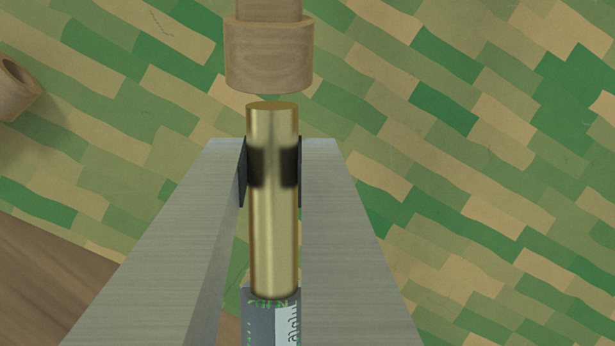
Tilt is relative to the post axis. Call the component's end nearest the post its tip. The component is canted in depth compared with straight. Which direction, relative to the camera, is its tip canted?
Away from the camera
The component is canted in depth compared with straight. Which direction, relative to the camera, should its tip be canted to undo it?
Toward the camera
